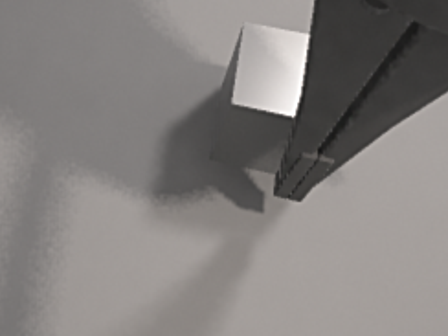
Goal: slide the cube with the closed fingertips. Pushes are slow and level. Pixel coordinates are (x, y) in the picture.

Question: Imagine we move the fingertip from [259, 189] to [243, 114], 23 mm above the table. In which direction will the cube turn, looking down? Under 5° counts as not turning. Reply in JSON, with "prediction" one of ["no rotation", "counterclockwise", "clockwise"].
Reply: {"prediction": "clockwise"}

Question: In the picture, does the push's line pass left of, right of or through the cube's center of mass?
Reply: Left of it

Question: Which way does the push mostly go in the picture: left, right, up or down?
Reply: up
